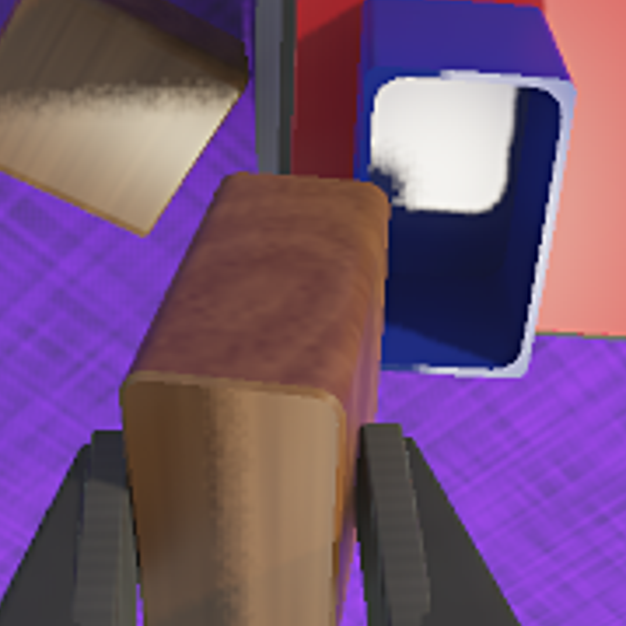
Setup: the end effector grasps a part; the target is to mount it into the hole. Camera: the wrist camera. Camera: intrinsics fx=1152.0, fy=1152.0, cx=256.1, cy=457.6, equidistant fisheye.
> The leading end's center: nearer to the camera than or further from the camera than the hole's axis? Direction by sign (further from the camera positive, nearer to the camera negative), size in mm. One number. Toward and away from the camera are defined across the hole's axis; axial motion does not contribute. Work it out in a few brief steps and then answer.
Leading end at [301, 317], hole at [454, 234]
Gap along the axis ≈ 4.2 mm
Pushed straight in, it lands at [302, 302]
Its miss has a component of 64.5 px further from the camera
Scale that way ≈ 5.27 px/mm
Offset = 64.5 / 5.27 = 12.2 mm
Answer: 12.2
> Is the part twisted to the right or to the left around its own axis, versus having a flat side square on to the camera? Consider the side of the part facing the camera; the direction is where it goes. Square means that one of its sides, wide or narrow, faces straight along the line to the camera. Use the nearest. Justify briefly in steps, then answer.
Across its leading end, its midline runs from [225, 310] to [378, 324]
Square to the camera, that would run from [227, 295] to [375, 339]
So it's rolled about 13° to the left
Answer: Left
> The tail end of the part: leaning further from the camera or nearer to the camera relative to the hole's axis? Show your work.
Leading end at [301, 317]
50 mm back along its center line: [239, 528]
If it were straight, that would be at [285, 546]
The difference has a component of 16.1 px nearer to the camera
At about 5.5 px/mm, that's 16.1 / 5.5 = 2.9 mm
Its tail end leans asin(2.9 / 50) = 3° that way, so its leading end points further from the camera
Answer: Nearer
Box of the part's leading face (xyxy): [222, 172, 385, 445]
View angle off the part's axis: 33°
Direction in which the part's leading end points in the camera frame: [0.19, -0.63, 0.76]
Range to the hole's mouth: 18.1 cm
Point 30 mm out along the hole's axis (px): [469, 350]
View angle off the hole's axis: 32°
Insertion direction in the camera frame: [0.07, -0.67, 0.74]
